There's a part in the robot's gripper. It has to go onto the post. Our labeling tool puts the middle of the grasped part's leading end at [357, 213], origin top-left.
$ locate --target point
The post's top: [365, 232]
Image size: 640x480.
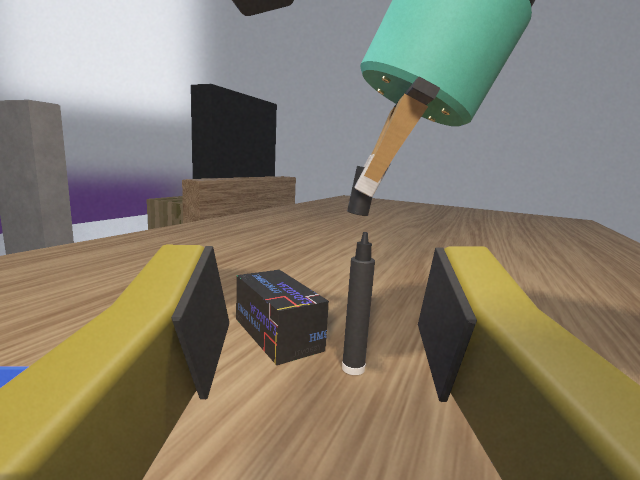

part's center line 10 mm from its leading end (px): [360, 198]
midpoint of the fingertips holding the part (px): [362, 190]
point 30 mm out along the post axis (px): [369, 183]
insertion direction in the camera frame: [-0.06, 0.97, 0.22]
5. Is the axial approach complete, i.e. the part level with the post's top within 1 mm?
no
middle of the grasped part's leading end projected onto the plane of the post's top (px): [356, 228]
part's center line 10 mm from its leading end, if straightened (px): [358, 197]
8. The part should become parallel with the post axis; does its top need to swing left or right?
left
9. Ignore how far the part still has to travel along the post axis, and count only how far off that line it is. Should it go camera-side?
Yes.
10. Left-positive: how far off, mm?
6 mm
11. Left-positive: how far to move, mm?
-6 mm
